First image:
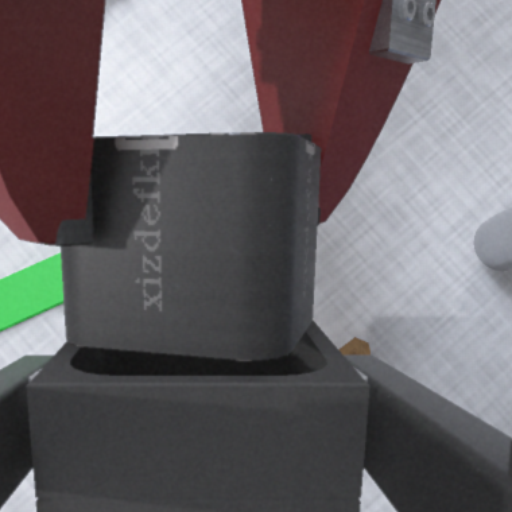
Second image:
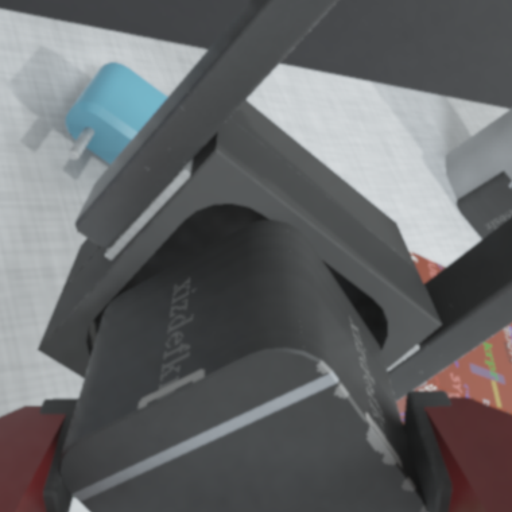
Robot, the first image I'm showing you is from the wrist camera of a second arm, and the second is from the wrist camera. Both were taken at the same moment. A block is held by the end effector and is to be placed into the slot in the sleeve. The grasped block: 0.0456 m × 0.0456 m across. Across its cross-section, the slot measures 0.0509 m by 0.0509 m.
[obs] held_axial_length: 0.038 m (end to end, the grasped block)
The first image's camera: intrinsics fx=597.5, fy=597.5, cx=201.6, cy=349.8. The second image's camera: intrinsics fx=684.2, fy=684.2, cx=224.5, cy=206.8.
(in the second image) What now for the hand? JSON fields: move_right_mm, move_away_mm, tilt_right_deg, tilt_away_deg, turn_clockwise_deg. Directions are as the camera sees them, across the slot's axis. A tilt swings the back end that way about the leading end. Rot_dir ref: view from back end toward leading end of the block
{"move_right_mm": -1.7, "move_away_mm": 1.8, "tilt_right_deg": 0, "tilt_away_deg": 0, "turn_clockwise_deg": -18}
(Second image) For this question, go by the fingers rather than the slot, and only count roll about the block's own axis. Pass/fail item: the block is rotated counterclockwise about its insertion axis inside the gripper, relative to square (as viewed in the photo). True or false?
True
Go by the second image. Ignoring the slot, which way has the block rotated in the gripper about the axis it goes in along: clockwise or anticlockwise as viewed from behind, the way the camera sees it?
anticlockwise
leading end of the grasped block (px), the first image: [198, 328]
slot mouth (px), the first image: [198, 341]
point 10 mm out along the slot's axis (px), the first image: [198, 297]
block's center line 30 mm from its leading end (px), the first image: [197, 184]
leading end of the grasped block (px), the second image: [244, 342]
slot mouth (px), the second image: [236, 338]
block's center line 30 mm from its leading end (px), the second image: [245, 458]
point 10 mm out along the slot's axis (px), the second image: [235, 370]
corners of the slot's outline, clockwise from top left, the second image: [219, 181], [411, 327], [249, 464], [65, 349]
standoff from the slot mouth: 3.7 mm
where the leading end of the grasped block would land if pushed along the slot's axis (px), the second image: [244, 331]
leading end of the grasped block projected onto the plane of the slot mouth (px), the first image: [198, 344]
